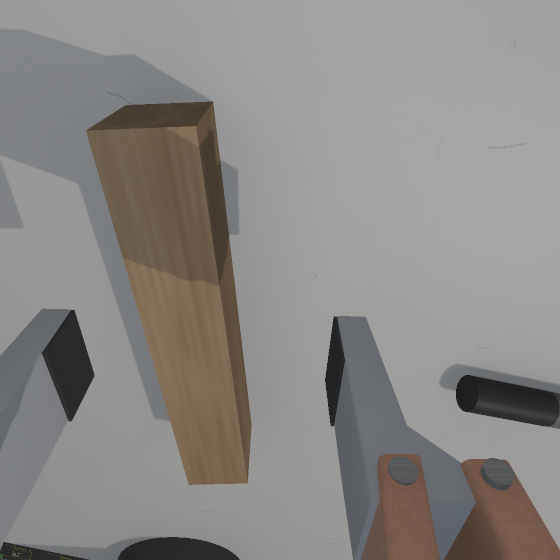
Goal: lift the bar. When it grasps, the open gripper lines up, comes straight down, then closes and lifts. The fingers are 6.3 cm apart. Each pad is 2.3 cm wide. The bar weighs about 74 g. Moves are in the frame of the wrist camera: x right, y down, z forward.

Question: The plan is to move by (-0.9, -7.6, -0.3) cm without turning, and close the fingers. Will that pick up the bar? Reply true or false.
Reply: false
